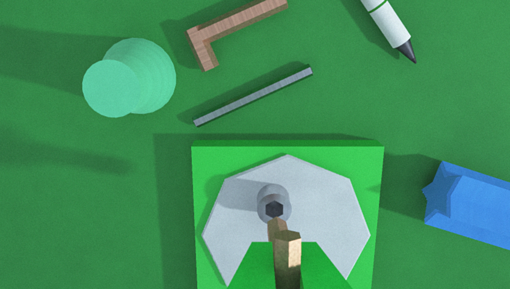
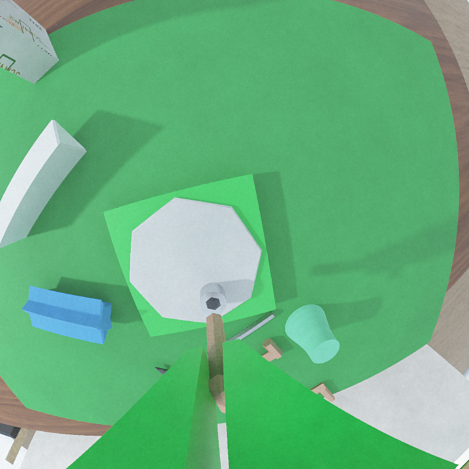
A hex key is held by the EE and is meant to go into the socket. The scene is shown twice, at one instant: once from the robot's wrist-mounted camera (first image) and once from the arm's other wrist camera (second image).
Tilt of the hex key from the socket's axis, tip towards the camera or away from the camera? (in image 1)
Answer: Away

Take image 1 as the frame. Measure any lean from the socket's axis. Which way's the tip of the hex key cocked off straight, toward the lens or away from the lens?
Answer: Away

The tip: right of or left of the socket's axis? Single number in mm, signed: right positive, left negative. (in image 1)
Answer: +0.1

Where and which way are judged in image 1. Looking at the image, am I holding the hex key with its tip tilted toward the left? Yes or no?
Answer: Yes

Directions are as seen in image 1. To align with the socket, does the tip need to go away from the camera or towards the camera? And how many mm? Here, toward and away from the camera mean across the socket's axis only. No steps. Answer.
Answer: Towards, 0.1 mm

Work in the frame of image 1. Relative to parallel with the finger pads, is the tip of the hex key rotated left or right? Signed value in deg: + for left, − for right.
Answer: +1
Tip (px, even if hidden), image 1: [276, 226]
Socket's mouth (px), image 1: [274, 209]
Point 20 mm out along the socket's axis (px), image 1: [277, 232]
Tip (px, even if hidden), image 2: [214, 318]
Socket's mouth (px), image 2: [213, 303]
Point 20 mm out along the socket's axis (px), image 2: [215, 325]
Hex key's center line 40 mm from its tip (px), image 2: [221, 387]
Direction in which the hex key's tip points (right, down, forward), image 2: [-0.12, -0.33, 0.94]
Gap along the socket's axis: 14.5 mm
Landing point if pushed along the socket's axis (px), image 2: [213, 303]
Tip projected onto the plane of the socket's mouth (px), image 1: [274, 209]
